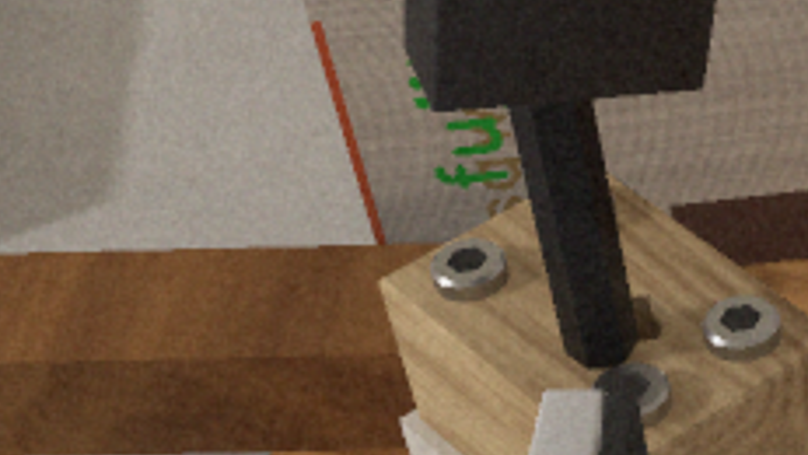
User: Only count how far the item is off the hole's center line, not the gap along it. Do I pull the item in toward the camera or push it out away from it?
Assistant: Push it out away from the camera, 2.9 mm.
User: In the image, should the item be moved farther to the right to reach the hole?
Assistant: Yes
